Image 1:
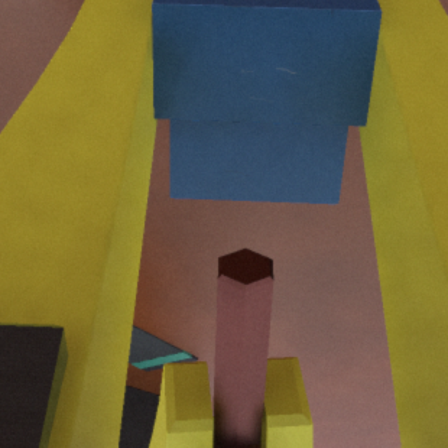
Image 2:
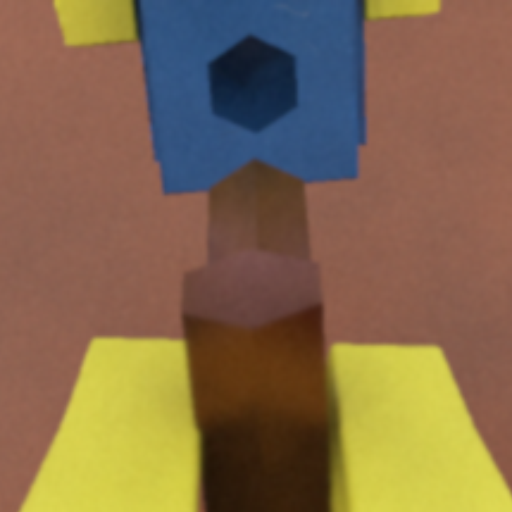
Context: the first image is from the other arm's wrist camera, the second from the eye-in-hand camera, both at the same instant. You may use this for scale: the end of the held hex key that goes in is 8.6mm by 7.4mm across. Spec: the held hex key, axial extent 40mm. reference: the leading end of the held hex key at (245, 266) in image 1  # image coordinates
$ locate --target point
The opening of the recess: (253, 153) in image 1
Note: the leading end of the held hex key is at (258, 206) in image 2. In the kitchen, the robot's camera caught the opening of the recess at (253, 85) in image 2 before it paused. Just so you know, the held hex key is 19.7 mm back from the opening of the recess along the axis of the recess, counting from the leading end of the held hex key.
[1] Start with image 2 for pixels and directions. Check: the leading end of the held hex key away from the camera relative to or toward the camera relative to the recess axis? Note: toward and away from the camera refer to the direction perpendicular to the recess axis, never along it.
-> away
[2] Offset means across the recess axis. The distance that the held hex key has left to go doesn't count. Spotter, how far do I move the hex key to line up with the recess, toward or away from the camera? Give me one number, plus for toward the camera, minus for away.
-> +2 mm
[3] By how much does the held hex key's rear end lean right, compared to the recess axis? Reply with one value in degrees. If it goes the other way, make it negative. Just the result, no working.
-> 0
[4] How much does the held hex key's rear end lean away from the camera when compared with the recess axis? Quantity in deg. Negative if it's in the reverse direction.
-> 0
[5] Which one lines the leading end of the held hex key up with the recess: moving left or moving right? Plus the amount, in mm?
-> 0 mm
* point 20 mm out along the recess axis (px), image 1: (245, 279)
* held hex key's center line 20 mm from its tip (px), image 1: (239, 370)
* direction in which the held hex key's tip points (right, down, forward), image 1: [0.02, -0.86, -0.50]
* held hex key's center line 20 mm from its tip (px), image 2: (262, 337)
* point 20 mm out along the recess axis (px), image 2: (256, 182)
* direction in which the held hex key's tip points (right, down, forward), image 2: [0.02, -0.65, 0.76]
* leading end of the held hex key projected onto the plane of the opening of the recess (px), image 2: (255, 109)
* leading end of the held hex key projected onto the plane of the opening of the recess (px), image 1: (252, 143)
